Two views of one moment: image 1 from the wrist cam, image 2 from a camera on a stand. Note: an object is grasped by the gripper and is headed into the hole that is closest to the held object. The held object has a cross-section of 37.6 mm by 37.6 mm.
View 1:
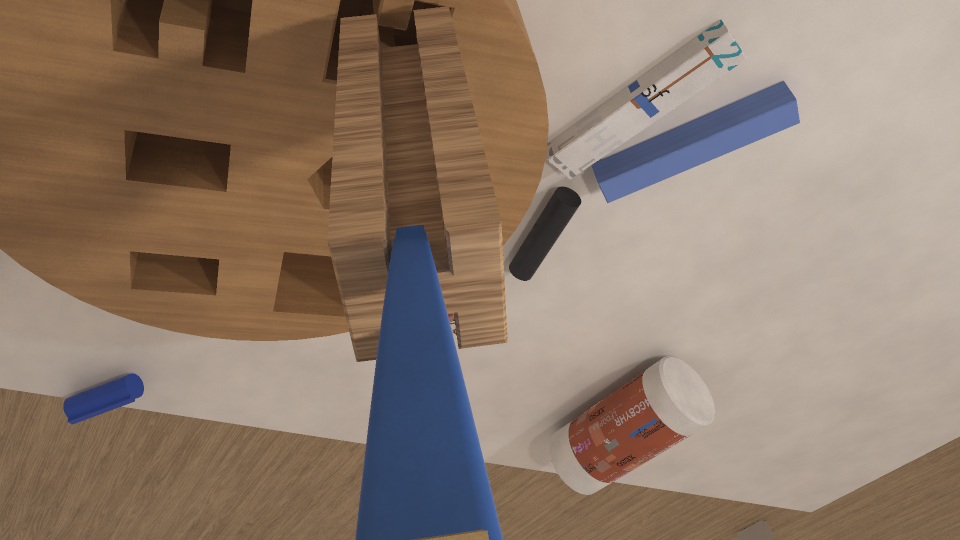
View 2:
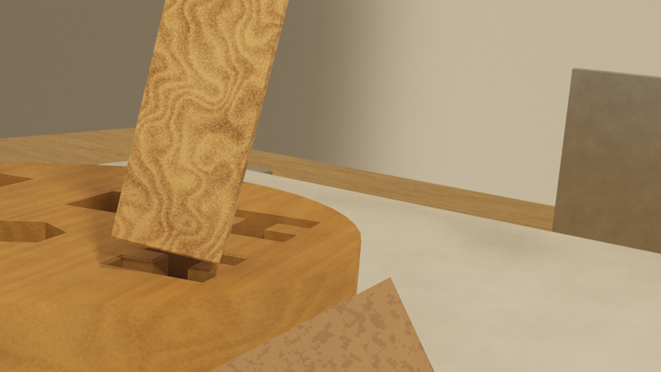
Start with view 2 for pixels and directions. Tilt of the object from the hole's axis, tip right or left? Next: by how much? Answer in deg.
10 degrees left
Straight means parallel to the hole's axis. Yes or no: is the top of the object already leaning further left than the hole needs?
no
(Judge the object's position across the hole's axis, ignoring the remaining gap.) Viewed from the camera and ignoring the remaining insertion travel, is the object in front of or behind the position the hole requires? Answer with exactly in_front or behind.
in_front
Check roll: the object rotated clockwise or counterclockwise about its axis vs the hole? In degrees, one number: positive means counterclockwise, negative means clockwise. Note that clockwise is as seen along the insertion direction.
20
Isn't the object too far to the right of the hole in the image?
No
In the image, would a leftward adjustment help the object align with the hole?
No
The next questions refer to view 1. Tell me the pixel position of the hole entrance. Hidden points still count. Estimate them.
x=386, y=46
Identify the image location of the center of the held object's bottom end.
x=401, y=62
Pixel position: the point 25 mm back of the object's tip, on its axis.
x=404, y=93
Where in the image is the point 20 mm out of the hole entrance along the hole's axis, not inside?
x=390, y=78
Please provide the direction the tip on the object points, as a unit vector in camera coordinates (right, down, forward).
[-0.11, -0.63, 0.77]
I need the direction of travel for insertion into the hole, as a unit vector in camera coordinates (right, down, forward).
[-0.14, -0.75, 0.64]
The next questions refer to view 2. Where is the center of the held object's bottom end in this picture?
x=172, y=239
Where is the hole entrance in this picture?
x=178, y=259
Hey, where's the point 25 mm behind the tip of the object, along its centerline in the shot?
x=188, y=172
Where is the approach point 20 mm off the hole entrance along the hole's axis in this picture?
x=181, y=206
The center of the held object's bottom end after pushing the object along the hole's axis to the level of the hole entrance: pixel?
x=171, y=262
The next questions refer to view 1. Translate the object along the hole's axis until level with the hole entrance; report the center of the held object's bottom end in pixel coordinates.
x=399, y=48
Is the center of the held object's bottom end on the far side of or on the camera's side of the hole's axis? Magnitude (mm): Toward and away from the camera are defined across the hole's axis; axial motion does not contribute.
1.6 mm to the far side
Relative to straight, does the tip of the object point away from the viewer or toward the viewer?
away
